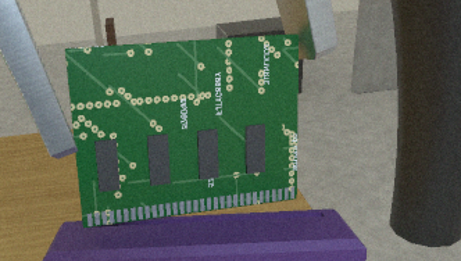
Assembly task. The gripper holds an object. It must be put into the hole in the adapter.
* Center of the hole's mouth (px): [205, 219]
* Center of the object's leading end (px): [193, 212]
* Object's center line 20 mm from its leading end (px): [191, 144]
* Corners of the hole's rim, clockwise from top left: [92, 223], [321, 212], [324, 216], [91, 227]
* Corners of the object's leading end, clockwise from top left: [86, 225], [290, 198], [293, 199], [87, 227]
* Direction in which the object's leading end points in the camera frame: [0.06, 0.97, 0.24]

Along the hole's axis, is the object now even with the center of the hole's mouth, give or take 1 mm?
Yes
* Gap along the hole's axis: 0.9 mm
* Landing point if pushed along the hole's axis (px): [194, 215]
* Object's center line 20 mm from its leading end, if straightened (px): [190, 145]

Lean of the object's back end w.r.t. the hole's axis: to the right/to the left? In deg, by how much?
0.4° right

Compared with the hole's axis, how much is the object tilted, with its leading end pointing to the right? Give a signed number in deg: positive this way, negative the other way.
-0.4

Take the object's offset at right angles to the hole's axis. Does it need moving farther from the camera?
No.

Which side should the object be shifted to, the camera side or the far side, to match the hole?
The camera side, 3.3 mm.

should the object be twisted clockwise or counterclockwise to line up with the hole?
clockwise

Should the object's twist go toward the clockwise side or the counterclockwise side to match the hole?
clockwise

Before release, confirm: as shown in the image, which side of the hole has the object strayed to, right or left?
Left

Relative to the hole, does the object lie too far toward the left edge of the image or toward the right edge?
It lies too far toward the left edge.

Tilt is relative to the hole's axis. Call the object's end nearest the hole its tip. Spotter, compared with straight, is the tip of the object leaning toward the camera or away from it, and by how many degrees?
Toward the camera, 3.2°
